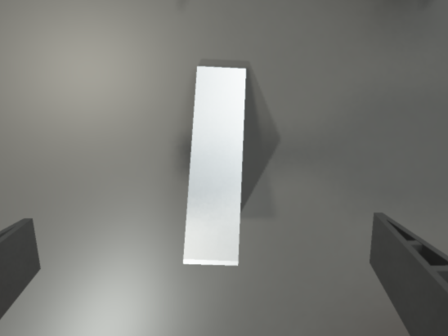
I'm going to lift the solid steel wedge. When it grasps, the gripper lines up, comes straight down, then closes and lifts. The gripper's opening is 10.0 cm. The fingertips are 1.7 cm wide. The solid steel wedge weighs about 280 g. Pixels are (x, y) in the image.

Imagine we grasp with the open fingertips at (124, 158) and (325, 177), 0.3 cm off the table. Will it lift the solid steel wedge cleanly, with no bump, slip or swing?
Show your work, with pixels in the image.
Way in: clear.
The fingers overlap it by 2.6 cm from their tips.
Width at the pads: 2.2 cm
Once gripped, the pads press on it head-on.
Weight: about 280 g
Center of mass: (216, 177), 0.1 cm horizontally from the middle of where it's gripped
The pads can hold that.
Answer: Yes
